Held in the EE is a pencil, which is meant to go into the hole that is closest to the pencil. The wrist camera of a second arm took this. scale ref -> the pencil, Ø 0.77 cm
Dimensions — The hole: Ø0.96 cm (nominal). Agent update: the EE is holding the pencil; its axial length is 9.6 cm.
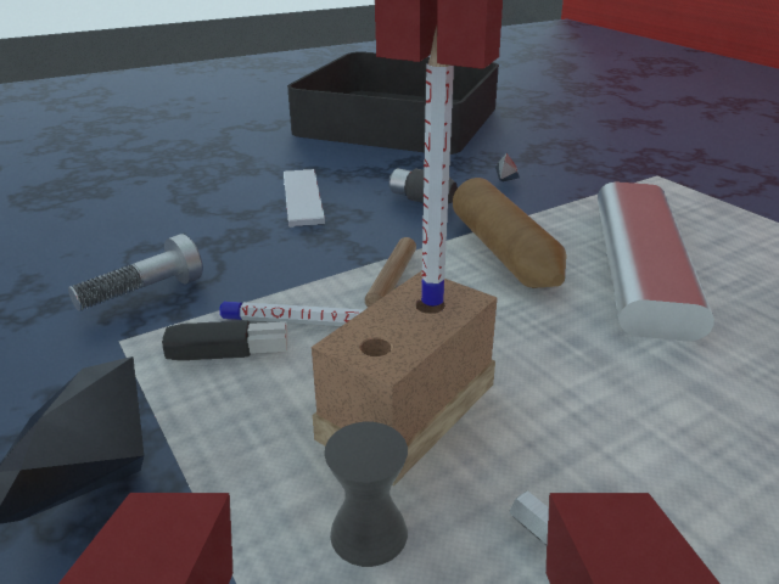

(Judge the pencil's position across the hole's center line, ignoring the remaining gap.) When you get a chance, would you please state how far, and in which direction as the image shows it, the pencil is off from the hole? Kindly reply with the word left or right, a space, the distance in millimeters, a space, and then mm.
right 0.8 mm
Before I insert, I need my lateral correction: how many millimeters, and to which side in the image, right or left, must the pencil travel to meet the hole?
0.8 mm, left
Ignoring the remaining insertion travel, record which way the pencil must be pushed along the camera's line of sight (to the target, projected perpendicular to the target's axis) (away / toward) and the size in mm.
Toward, 1.9 mm
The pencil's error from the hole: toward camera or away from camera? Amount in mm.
Away from camera, 1.9 mm.
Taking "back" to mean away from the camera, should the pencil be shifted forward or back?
forward
